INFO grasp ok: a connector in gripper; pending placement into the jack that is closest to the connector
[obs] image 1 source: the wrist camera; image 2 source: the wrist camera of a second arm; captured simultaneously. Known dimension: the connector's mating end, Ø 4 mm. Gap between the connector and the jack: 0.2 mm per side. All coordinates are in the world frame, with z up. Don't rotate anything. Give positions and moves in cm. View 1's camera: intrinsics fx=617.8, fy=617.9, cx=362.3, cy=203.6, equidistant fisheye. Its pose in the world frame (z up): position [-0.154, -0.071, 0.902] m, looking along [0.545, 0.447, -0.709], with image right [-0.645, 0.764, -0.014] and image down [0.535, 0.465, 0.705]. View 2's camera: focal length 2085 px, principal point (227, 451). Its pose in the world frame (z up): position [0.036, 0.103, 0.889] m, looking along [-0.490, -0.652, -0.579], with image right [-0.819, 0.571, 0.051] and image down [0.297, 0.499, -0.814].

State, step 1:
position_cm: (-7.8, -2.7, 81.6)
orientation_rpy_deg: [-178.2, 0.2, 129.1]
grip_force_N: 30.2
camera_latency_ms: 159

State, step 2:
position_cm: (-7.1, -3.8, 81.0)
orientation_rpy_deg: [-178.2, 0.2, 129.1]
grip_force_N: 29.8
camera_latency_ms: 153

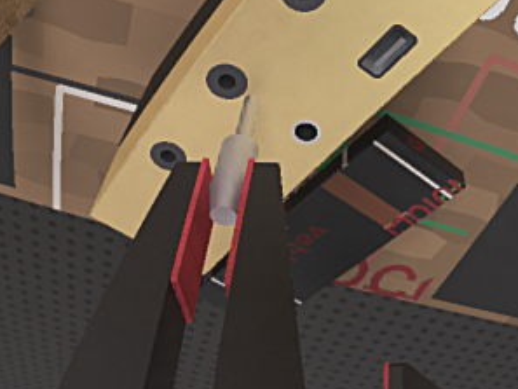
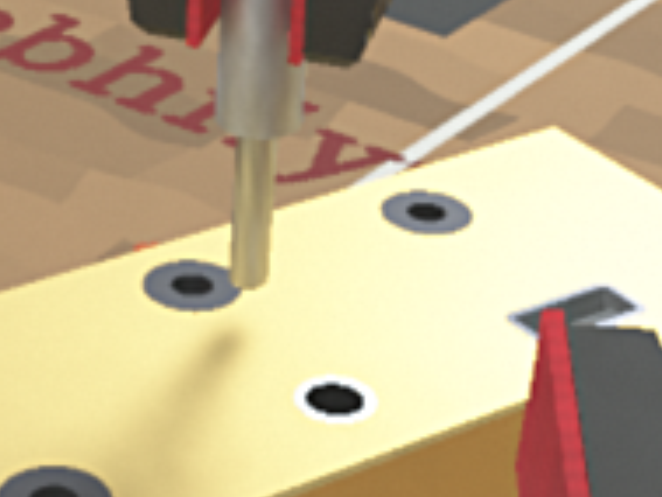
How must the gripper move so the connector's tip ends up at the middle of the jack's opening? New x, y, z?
(-6.9, -4.5, 80.7)
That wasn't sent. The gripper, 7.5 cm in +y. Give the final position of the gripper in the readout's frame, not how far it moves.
(-7.1, 3.7, 81.0)
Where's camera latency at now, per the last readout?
153 ms
